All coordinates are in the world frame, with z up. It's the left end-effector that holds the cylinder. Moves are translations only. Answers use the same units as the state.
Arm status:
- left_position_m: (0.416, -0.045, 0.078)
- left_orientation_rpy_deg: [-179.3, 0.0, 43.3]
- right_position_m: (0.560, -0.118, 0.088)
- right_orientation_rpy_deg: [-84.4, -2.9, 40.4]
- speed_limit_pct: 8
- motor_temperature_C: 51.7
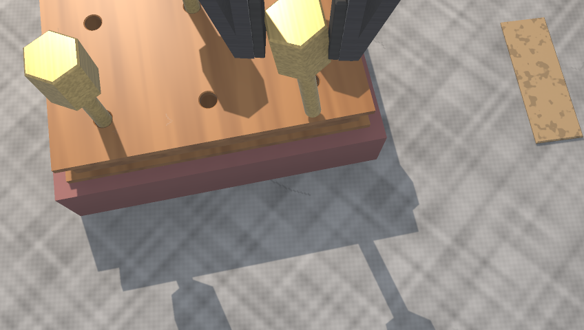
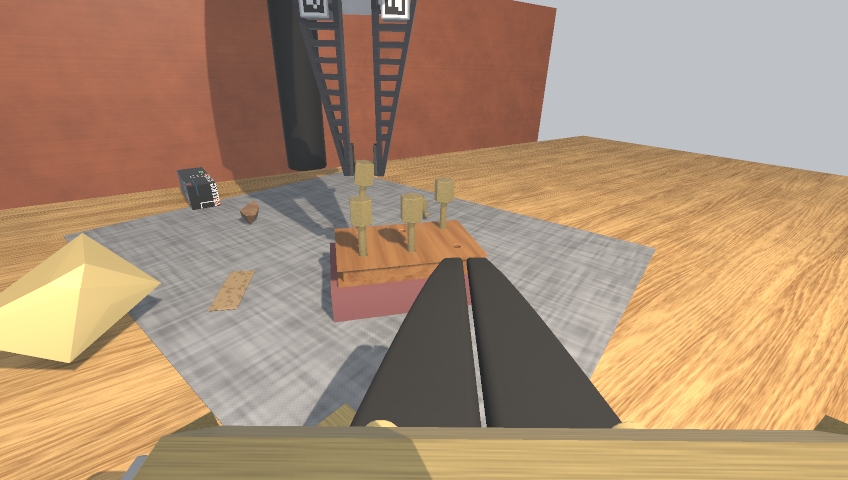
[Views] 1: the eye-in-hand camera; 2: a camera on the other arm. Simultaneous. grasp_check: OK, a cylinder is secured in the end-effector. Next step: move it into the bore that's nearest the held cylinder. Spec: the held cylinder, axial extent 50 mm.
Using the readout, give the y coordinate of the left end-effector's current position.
-0.045
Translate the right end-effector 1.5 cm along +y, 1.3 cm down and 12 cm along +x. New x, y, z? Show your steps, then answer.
Now at (0.560, -0.118, 0.088)
Move by (0.120, 0.015, -0.013)
x: 0.560 + 0.120 = 0.680
y: -0.118 + 0.015 = -0.103
z: 0.088 - 0.013 = 0.075
Answer: (0.680, -0.103, 0.075)
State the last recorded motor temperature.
51.7 C
